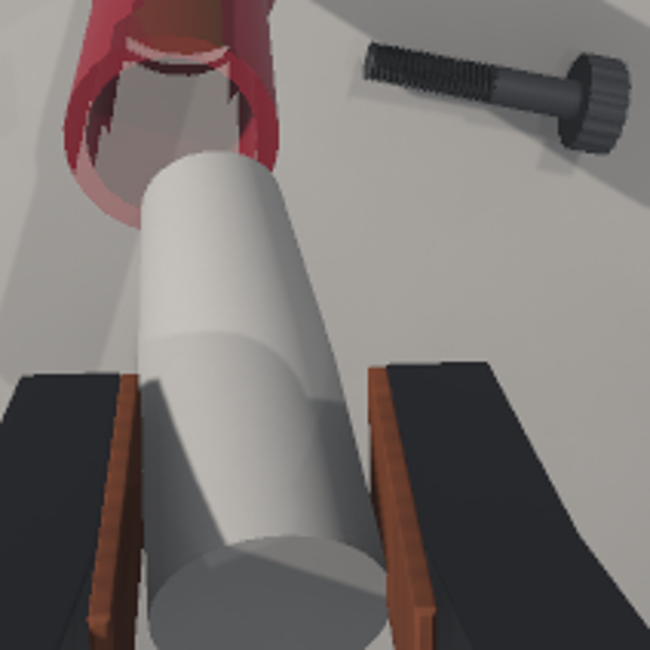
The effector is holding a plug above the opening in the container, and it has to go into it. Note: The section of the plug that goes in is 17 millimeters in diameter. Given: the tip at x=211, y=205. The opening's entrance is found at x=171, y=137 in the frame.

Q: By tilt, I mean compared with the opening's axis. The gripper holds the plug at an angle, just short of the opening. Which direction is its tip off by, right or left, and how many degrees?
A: Left, 6 degrees

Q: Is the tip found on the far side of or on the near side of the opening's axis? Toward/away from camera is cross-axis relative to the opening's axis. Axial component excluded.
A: Far side

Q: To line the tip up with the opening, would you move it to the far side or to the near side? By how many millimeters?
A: Near side, 1 mm

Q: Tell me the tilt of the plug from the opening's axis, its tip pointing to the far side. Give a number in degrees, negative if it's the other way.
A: -15

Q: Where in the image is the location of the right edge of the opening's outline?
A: x=256, y=141

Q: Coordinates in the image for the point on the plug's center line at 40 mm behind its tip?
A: x=262, y=555

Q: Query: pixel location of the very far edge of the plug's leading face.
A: x=207, y=257

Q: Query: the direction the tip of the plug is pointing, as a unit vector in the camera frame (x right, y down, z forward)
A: [-0.09, -0.58, 0.81]

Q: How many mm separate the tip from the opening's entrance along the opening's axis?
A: 13 mm

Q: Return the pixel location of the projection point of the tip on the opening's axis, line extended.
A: x=167, y=190

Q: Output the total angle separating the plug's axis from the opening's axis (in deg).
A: 17°
